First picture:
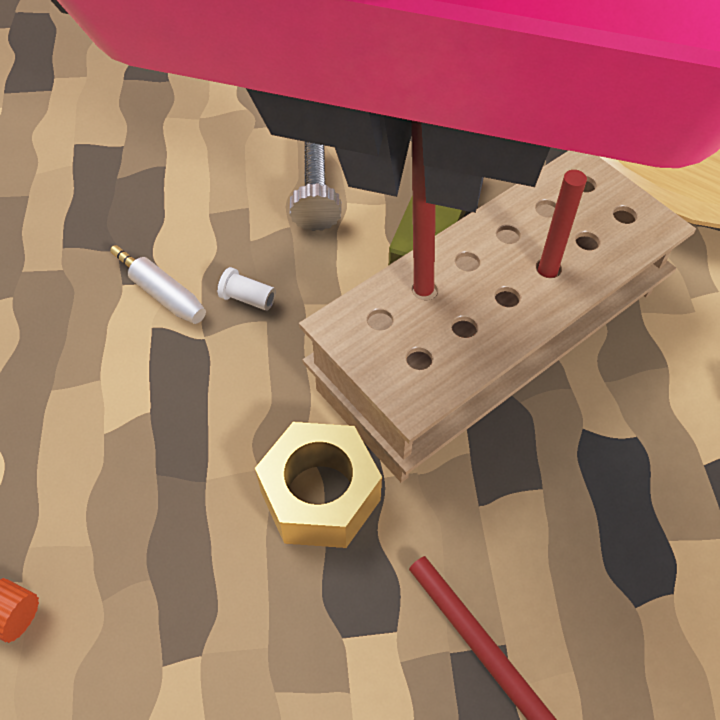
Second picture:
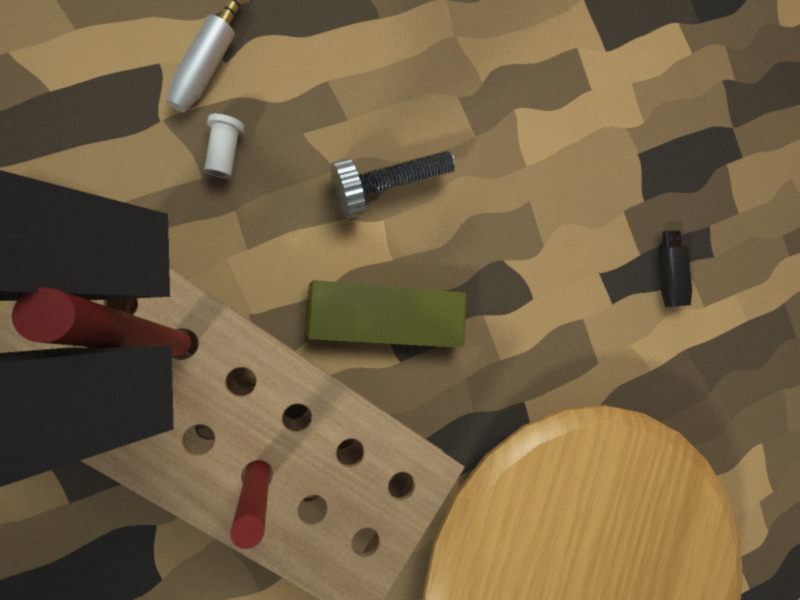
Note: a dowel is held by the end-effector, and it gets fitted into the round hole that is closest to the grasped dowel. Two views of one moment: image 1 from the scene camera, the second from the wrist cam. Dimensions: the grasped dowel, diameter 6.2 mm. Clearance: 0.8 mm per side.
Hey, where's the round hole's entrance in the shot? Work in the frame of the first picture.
(425, 289)

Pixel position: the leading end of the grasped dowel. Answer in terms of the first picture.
(423, 288)

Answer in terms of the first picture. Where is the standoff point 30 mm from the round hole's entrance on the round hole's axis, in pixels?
(432, 223)

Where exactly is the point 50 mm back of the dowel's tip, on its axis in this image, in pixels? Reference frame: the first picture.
(424, 166)

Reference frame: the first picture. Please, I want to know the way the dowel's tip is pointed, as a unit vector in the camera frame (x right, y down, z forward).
[0.06, 0.56, 0.83]

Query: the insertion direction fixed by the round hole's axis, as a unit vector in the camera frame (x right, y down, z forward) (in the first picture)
[-0.01, 0.55, 0.84]

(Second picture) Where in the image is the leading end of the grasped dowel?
(178, 343)

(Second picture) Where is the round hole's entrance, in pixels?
(182, 343)

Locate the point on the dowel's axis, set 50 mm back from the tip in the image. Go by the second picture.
(115, 329)

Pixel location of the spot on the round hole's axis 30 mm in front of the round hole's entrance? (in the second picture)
(153, 347)

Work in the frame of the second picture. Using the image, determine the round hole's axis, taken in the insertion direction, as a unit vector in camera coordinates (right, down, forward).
[-0.24, 0.05, 0.97]

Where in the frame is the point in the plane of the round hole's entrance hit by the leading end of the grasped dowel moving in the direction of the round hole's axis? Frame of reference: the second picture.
(179, 342)

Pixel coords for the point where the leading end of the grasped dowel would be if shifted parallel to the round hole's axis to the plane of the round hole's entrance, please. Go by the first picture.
(423, 291)

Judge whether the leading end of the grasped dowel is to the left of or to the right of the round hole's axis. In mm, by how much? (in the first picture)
Left, 0.4 mm

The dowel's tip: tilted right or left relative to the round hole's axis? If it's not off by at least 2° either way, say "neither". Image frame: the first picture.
Right

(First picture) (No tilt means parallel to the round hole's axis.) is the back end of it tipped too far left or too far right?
left

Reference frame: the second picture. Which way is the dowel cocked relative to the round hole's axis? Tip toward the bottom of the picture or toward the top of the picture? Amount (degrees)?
Down, 4°

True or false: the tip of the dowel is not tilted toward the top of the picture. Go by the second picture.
True
